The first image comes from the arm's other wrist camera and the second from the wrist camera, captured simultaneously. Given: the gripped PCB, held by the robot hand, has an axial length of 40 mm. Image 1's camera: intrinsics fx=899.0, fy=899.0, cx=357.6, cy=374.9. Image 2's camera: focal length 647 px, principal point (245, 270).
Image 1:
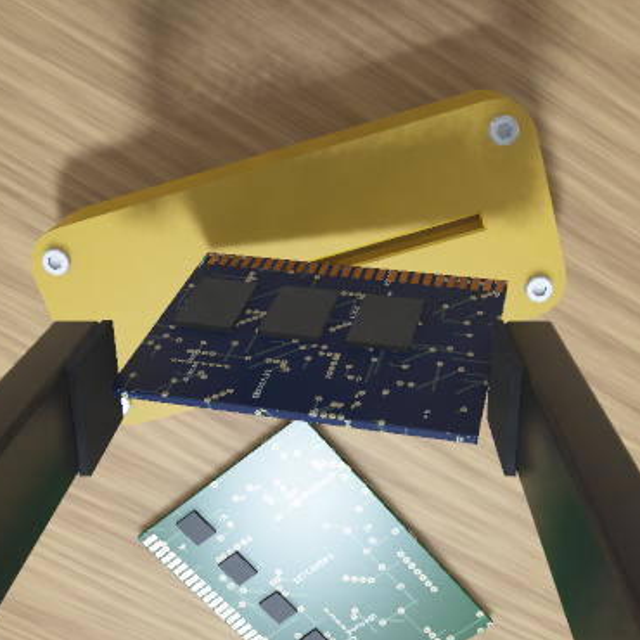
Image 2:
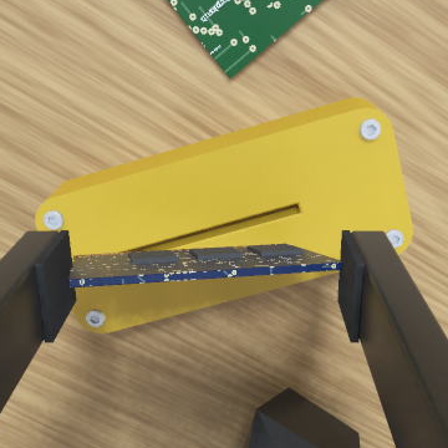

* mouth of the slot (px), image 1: (337, 262)
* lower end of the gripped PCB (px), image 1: (353, 269)
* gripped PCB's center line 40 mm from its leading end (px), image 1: (285, 415)
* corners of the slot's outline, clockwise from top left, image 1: (194, 295), (481, 213), (484, 228), (199, 308)
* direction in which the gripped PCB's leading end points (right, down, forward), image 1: [0.23, -0.60, 0.77]
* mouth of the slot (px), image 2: (198, 236)
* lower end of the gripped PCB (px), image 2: (184, 252)
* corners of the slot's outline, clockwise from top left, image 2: (98, 259), (298, 204), (300, 213), (102, 268)
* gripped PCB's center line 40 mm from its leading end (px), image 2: (213, 274)
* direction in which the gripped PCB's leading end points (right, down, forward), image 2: [-0.23, -0.13, 0.96]
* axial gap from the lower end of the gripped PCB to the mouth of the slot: 8 mm
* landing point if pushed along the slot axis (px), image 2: (187, 240)
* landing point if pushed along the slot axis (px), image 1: (353, 256)

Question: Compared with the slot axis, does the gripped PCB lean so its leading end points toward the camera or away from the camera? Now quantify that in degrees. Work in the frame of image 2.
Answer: away, 18°

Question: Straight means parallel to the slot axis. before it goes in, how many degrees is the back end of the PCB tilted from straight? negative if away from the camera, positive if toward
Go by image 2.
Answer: +18°

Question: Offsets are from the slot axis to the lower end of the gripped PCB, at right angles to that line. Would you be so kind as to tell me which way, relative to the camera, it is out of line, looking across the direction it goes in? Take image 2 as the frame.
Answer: Away from the camera

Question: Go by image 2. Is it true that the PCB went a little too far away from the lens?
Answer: Yes

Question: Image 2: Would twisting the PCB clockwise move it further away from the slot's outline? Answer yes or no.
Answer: Yes

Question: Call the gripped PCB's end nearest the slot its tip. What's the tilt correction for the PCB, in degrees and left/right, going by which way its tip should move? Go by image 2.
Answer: 10° right

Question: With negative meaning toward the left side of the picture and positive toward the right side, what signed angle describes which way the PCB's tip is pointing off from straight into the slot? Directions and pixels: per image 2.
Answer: -10°

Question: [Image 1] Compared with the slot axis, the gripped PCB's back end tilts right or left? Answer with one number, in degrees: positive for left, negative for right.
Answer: 13

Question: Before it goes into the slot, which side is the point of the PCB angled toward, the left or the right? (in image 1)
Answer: It's angled toward the right.

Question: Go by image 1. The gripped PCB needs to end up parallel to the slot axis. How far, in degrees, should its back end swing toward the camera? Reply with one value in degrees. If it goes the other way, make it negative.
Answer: 16

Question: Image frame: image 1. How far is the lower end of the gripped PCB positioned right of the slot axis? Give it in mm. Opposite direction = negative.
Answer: 3

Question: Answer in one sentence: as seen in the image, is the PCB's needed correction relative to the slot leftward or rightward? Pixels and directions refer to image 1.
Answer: Its needed correction is leftward.
